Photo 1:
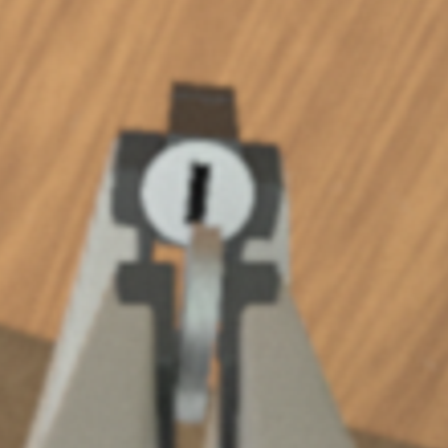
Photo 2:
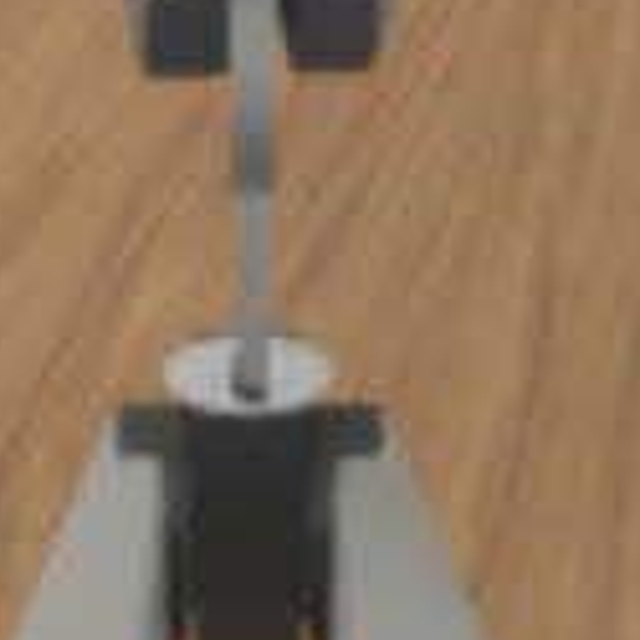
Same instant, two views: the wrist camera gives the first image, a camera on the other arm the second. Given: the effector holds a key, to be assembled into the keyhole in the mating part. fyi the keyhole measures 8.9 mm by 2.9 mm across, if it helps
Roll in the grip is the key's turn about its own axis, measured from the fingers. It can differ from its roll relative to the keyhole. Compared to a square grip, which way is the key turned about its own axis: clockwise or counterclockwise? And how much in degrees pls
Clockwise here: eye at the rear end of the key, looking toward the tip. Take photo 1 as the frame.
clockwise, 6 degrees
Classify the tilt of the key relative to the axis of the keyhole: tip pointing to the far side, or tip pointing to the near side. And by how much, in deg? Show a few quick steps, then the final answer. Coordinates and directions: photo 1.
Tip at [195, 247]
30 mm back along its center line: [196, 325]
If it were straight, that would be at [195, 341]
The difference has a component of 16.0 px to the near side
At about 8.08 px/mm, that's 16.0 / 8.08 = 2.0 mm
Its rear end leans asin(2.0 / 30) = 4° that way, so its tip points to the far side
=> far side, 4 degrees
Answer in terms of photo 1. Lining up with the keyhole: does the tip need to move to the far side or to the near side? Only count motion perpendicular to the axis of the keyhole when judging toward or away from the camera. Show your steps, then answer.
Photo 1: tip at [195, 247], keyhole at [197, 194]
Photo 2: tip at [253, 398], keyhole at [248, 373]
Let g be the gap along the axis, d the offset away from photo 1's camera, and s the offset to the right in photo 1
s ≈ -0.4 mm
In photo 1 it looks 7.1 mm out along the axis: 0.32 g + 0.95 d = 7.1
In photo 2 it looks -2.1 mm out along the axis: 0.89 g - 0.45 d + 0.05 s = -2.1
Solving: g = 1.2 mm, d = 7.1 mm
=> near side
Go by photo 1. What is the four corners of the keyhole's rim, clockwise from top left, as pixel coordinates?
[190, 160], [212, 163], [205, 226], [183, 224]
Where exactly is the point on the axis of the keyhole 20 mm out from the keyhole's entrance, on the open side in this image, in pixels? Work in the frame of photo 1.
[198, 248]
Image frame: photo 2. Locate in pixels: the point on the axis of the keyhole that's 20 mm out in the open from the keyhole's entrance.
[248, 153]
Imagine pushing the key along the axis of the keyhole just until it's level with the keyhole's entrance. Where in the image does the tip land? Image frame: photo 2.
[253, 411]
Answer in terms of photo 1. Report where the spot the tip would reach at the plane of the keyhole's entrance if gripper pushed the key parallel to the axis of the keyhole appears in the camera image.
[195, 244]
